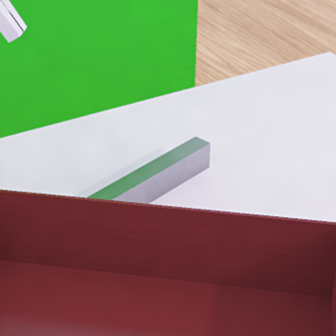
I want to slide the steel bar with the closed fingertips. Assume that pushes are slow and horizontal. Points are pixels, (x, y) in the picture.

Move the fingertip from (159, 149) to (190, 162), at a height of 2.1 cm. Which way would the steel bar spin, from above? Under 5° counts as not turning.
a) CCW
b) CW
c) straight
b

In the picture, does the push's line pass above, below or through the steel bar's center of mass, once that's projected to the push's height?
Above it

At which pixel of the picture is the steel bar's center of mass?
(151, 181)

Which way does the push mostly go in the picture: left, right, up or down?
right
